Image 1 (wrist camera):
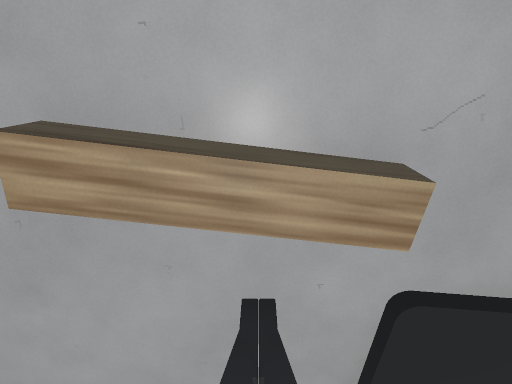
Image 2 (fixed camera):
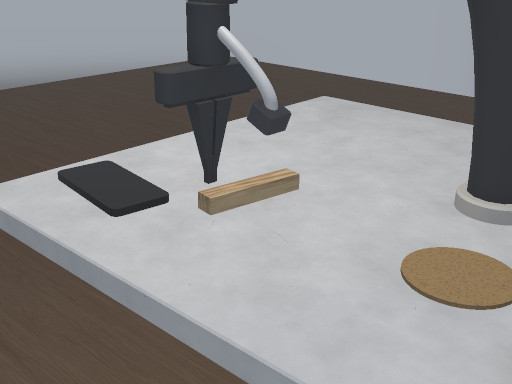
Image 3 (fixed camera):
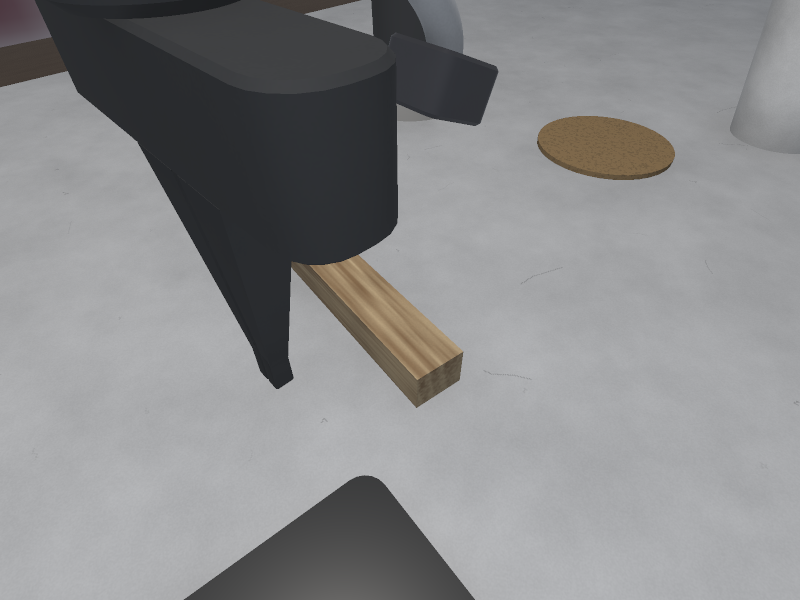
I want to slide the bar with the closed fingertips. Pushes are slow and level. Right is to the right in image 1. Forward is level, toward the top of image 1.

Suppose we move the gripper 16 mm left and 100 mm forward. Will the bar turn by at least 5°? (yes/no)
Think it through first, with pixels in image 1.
The push goes from (258, 305) to (203, 45).
In image 1, it goes mostly up.
The center of mass is at (220, 184).
The push's line passes right of the center of mass.
Pushing up, right of the center of mass, turns it counterclockwise.
Answer: yes

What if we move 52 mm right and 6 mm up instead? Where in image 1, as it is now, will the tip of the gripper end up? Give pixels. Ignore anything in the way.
(385, 317)

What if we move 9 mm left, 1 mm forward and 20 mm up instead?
(234, 346)
